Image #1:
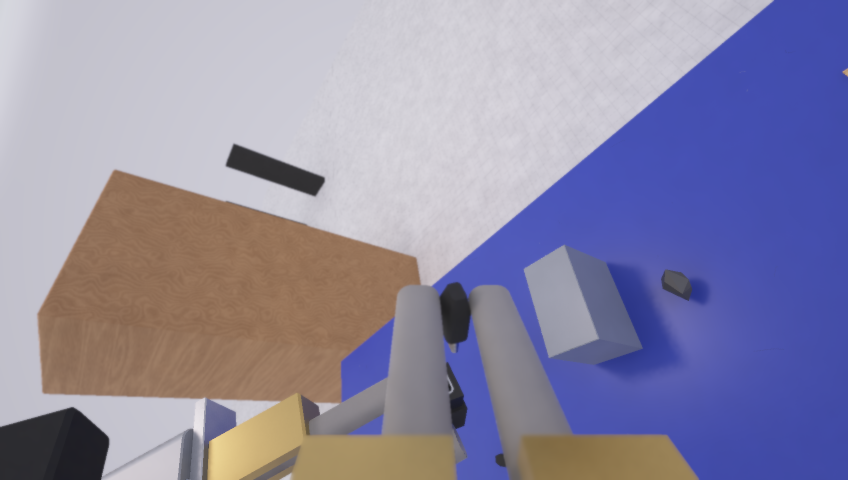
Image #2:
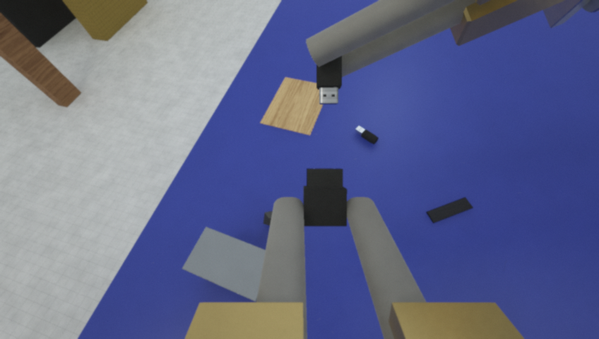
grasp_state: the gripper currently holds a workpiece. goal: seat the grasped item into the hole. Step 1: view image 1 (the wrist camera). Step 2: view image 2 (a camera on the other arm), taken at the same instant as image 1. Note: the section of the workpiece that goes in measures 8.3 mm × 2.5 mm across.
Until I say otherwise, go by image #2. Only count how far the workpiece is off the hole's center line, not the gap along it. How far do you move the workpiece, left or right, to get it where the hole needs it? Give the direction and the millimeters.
1.9 mm left
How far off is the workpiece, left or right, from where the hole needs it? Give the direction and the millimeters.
1.9 mm right
